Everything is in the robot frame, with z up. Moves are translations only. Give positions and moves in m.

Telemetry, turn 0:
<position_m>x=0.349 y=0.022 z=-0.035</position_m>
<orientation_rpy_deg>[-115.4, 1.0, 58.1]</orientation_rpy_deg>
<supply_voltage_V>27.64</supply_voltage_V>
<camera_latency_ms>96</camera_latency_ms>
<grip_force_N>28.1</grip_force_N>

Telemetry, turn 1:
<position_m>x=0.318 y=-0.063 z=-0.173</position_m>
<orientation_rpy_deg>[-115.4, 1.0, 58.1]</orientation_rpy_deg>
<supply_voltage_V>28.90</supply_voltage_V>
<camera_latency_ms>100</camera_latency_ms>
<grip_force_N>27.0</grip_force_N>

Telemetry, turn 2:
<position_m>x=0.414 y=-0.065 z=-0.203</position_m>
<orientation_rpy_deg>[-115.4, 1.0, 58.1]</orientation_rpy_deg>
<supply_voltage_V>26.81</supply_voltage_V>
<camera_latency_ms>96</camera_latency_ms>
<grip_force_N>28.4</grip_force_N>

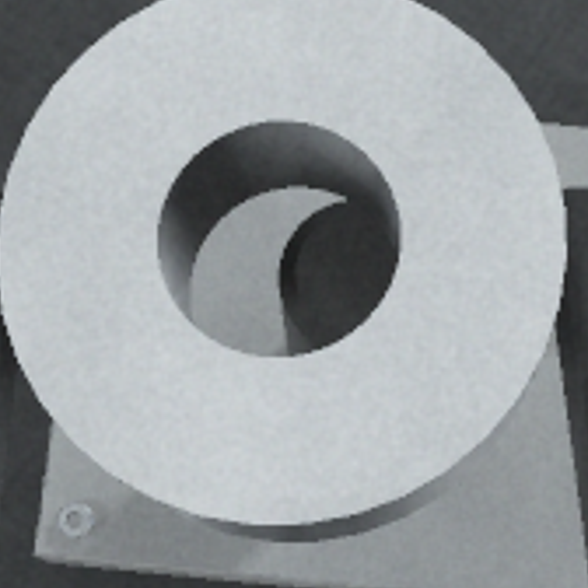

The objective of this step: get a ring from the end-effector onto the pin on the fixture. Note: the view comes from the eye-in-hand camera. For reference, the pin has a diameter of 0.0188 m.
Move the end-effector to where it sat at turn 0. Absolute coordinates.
x=0.349 y=0.022 z=-0.035

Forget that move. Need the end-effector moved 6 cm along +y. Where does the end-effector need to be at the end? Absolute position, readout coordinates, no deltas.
x=0.414 y=-0.005 z=-0.203
